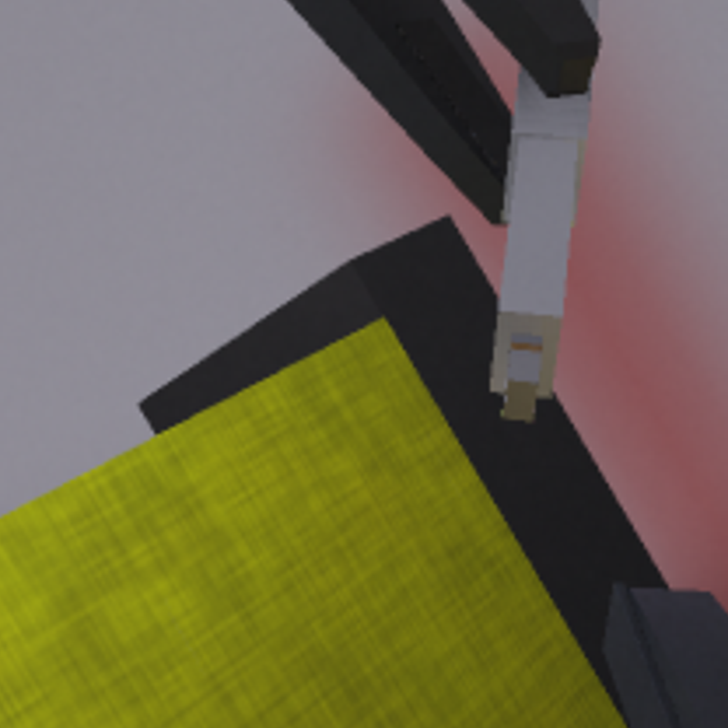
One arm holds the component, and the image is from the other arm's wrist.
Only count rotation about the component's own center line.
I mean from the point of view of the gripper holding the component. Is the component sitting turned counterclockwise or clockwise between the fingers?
clockwise
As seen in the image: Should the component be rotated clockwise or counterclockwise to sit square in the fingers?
clockwise
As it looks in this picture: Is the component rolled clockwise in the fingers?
no
